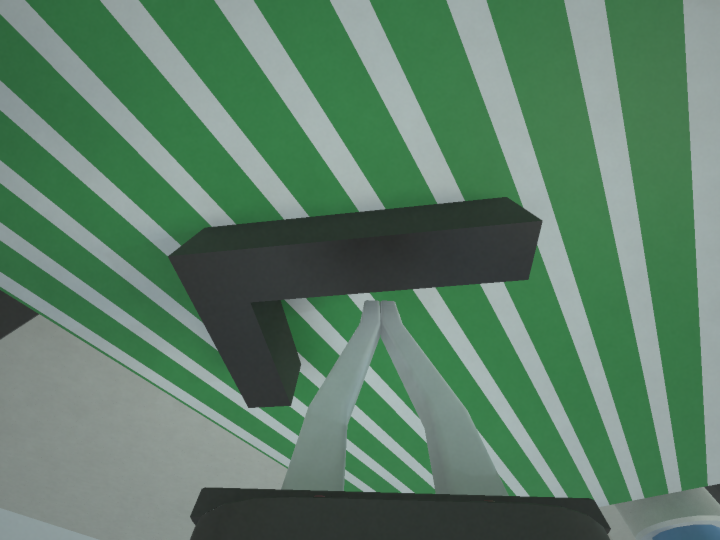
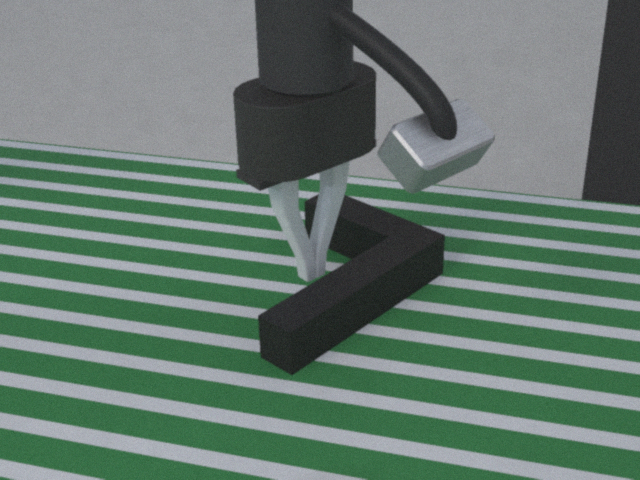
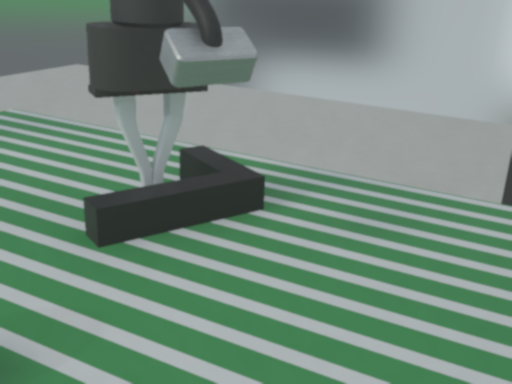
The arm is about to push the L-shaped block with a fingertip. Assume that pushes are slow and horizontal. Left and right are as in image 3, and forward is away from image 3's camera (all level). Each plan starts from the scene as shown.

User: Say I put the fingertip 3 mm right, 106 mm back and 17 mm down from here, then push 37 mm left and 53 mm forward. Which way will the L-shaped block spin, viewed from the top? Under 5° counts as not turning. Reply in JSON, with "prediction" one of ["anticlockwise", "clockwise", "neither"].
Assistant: {"prediction": "clockwise"}

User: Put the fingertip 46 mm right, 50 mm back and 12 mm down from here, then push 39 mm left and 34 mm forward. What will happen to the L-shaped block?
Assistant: It slides, and turns clockwise by about 20° (seen from above).

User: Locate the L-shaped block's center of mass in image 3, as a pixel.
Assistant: (192, 192)

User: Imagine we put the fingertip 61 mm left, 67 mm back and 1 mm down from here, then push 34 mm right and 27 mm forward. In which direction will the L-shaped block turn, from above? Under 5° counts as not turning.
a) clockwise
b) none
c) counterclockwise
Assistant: b

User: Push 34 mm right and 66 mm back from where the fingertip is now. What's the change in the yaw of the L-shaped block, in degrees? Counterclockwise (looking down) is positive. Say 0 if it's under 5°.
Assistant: 35

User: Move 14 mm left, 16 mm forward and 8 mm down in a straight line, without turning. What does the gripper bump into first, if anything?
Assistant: Nothing

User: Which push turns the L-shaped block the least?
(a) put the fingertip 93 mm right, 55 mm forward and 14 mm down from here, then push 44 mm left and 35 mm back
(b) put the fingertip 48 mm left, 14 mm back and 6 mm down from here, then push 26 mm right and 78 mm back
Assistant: (a)

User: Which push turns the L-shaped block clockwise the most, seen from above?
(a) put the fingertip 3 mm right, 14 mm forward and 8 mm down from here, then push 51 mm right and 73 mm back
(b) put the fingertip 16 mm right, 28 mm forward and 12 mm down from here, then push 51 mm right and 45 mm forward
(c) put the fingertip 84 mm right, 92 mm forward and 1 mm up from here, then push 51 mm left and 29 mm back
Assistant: (b)

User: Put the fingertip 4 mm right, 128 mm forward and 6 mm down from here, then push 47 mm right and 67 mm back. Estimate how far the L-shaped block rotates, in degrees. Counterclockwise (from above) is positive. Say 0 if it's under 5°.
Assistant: -15

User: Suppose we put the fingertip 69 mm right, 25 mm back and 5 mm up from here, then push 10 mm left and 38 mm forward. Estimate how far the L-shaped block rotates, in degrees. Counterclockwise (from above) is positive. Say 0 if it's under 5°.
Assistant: 14
